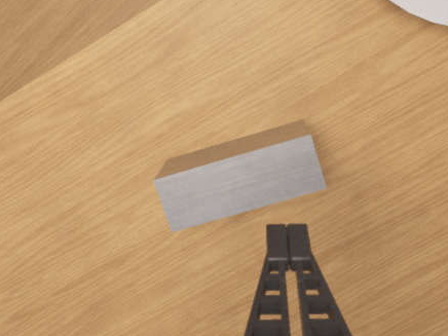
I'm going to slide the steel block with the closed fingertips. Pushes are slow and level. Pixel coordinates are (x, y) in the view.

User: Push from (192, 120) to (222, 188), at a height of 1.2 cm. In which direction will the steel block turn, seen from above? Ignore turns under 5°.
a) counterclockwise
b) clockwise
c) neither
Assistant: a
